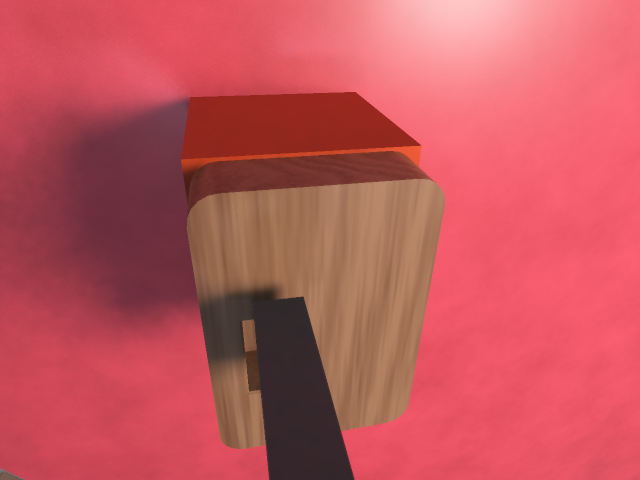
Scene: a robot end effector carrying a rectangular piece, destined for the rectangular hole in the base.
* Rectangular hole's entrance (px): (273, 356)
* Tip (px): (280, 338)
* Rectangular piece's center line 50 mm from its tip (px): (302, 469)
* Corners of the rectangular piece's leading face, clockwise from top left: (252, 302), (303, 296), (305, 371), (259, 377)
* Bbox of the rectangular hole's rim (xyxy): [242, 315, 300, 393]
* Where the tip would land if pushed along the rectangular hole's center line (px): (276, 319)
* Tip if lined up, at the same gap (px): (277, 375)

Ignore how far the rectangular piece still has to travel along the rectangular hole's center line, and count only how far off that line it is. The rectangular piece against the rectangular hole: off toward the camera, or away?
toward the camera

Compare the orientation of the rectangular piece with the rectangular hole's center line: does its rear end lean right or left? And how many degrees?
Left, 1.0°

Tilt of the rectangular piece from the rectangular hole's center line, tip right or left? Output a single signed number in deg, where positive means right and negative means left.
1.0

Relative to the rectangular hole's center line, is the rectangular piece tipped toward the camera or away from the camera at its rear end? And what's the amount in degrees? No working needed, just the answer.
Toward, 4.1°

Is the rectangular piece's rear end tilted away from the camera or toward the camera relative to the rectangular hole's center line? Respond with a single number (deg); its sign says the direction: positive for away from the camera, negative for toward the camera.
-4.1

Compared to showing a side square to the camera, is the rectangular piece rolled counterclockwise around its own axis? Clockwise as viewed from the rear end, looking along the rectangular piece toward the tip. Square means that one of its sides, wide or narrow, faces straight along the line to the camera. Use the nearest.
No
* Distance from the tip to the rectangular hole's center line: 18 mm
